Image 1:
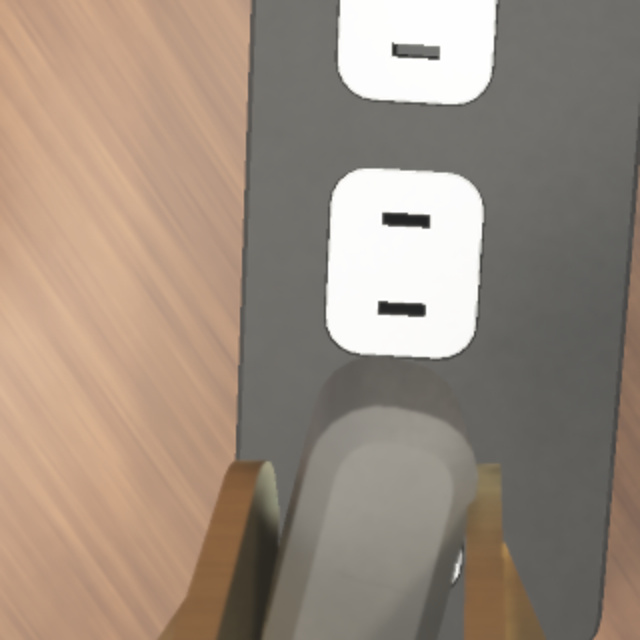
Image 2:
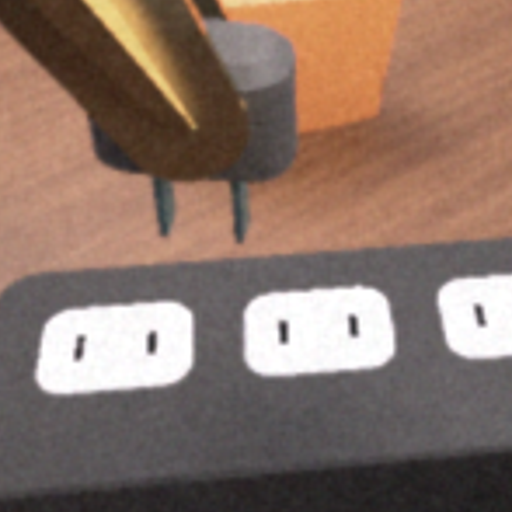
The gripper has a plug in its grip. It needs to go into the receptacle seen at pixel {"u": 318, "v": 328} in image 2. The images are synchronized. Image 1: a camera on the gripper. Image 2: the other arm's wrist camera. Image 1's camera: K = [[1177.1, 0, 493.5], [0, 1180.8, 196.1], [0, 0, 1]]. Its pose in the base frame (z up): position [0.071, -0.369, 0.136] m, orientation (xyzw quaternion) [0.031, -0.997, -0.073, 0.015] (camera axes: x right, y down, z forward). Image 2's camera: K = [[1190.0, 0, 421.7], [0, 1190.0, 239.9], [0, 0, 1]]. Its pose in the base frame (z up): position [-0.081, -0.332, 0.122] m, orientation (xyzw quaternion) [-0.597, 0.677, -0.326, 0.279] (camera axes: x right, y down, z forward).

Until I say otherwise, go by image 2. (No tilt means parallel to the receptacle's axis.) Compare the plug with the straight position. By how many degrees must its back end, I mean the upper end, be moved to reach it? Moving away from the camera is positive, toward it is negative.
+5.4°
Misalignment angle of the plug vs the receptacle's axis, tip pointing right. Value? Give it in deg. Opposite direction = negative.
-1.4
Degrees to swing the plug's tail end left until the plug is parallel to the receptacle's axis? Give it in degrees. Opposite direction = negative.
1.4
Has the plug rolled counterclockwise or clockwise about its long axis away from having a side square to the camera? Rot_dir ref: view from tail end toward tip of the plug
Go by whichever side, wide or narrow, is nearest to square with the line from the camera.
Clockwise
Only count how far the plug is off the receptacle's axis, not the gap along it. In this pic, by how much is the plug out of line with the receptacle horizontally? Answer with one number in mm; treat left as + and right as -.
+18 mm
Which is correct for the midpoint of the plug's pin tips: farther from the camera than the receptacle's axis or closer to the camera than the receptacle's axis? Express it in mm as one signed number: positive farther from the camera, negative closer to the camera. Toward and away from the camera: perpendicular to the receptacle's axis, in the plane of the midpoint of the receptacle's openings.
3
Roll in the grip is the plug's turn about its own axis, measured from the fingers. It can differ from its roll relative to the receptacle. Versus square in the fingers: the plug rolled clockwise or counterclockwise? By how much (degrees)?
Clockwise, 14.2°
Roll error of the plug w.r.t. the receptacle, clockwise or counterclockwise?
Clockwise
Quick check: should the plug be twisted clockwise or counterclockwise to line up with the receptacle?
counterclockwise
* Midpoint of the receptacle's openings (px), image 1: (404, 264)
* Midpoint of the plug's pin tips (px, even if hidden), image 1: (364, 443)
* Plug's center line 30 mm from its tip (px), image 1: (367, 545)
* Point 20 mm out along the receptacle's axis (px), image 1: (395, 298)
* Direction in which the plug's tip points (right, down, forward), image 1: [-0.12, -0.12, 0.98]
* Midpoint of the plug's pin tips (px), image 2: (205, 229)
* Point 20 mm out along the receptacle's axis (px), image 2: (313, 243)
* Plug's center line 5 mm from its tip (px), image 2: (203, 207)
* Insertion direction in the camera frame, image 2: [-0.01, 0.78, 0.63]
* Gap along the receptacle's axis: 22 mm
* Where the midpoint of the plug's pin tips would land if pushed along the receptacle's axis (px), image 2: (218, 325)
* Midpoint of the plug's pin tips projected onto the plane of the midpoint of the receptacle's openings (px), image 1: (377, 387)
